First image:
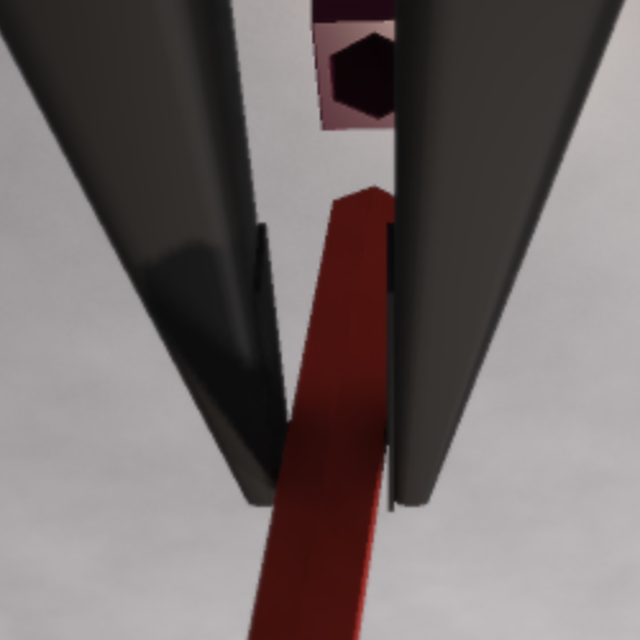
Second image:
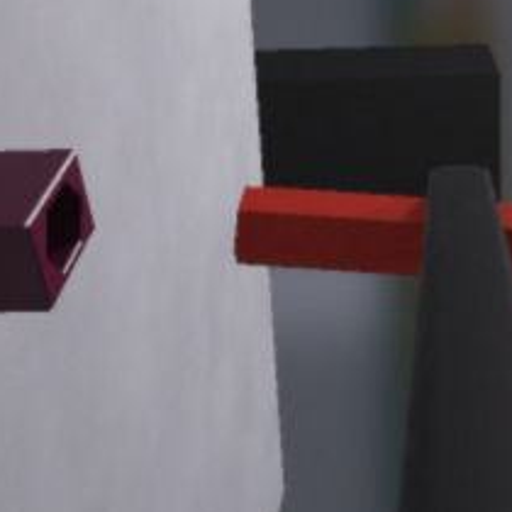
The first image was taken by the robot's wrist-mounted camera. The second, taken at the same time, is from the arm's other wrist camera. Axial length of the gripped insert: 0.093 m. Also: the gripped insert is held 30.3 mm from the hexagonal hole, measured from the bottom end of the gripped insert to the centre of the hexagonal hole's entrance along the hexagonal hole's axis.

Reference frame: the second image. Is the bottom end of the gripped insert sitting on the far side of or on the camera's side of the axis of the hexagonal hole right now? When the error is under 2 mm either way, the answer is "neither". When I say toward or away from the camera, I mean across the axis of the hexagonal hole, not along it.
neither
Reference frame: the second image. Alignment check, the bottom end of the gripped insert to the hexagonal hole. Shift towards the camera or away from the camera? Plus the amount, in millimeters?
1 mm away
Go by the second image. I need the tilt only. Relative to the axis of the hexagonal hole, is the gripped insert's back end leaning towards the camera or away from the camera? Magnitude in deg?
4 deg away
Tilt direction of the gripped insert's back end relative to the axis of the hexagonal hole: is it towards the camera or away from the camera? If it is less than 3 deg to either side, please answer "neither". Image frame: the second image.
away
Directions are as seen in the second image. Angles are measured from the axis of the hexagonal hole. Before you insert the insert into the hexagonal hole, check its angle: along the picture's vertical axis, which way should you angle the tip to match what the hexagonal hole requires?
Down
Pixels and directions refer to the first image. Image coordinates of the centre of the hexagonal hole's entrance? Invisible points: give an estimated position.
(376, 77)
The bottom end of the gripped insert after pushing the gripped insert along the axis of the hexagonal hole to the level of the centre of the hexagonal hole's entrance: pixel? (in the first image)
(376, 72)
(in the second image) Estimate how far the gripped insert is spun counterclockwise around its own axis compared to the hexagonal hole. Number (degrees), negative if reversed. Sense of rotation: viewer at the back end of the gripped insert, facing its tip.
-2
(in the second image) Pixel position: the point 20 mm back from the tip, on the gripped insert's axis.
(358, 232)
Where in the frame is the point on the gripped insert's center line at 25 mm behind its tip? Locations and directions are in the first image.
(350, 365)
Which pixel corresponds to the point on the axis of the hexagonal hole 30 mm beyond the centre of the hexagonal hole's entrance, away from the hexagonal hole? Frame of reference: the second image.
(240, 221)
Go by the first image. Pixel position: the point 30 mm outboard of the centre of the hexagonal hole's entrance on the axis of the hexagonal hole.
(375, 224)
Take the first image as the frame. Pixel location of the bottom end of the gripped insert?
(375, 221)
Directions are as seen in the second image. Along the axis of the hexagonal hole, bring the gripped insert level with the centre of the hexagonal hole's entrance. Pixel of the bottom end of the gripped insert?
(63, 229)
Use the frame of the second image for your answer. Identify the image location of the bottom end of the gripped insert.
(241, 224)
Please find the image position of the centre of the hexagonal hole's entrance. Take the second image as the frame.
(65, 226)
